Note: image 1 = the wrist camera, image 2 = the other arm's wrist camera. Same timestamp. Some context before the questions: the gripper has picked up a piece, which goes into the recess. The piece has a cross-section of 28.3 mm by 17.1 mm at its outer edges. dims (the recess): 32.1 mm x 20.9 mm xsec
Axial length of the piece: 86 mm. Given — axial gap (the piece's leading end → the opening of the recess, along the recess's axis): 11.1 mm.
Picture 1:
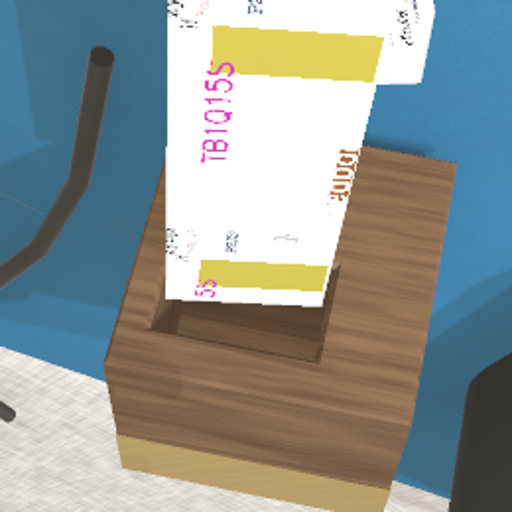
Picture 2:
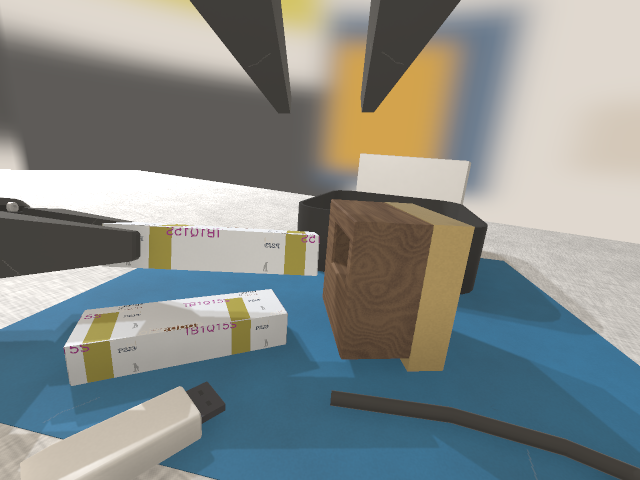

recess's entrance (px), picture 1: [243, 295]
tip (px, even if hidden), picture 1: [244, 264]
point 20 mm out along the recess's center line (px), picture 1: [245, 235]
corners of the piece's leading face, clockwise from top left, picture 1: [171, 223], [317, 231], [318, 305], [168, 298]
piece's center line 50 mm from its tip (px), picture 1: [267, 74]
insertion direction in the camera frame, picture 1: [-0.03, 0.39, 0.92]
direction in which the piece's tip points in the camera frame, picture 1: [-0.08, 0.38, 0.92]
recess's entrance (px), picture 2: [339, 252]
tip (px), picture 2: [316, 251]
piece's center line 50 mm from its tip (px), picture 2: [205, 246]
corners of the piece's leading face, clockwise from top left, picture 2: [315, 233], [319, 236], [317, 274], [313, 264]
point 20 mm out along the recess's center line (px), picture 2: [297, 251]
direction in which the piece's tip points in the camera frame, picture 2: [0.99, 0.06, 0.09]
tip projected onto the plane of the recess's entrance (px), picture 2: [339, 252]
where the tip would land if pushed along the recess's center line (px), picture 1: [243, 295]
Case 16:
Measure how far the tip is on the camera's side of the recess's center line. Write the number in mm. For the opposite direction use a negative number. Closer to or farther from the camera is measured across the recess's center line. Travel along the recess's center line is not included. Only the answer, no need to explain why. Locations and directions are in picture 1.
0.1
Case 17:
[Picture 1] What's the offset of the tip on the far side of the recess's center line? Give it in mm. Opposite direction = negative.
-0.1
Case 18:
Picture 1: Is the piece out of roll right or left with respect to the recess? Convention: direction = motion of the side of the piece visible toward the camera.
right
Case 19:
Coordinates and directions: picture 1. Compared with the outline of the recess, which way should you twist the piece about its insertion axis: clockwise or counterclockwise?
Twist it clockwise.
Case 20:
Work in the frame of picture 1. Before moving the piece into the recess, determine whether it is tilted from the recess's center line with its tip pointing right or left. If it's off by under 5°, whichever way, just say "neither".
neither
